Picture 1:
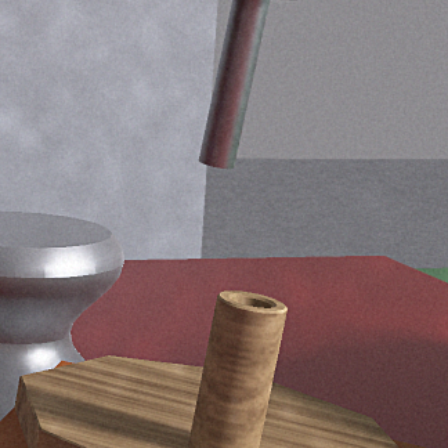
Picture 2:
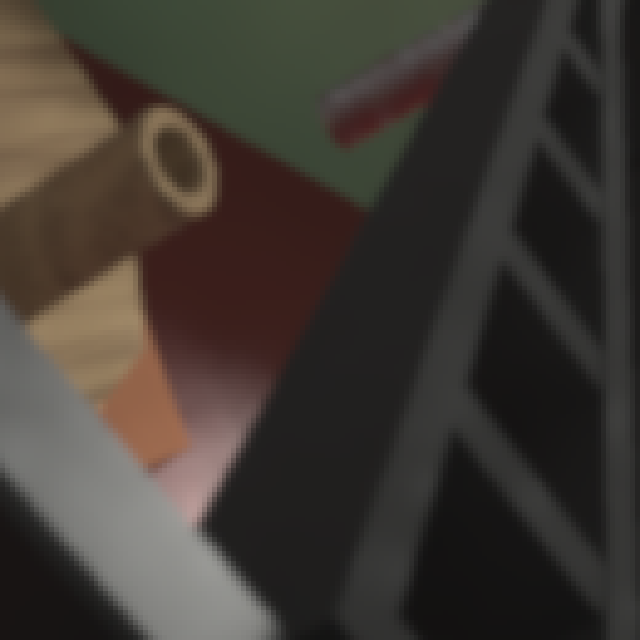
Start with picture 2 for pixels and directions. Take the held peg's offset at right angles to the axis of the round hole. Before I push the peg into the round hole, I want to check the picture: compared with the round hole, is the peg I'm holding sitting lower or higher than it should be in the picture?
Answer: lower
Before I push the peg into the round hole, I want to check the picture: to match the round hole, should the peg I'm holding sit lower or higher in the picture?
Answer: higher
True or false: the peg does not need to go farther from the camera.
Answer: False
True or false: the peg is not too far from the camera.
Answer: True
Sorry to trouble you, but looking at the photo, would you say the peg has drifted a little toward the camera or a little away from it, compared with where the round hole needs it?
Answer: toward
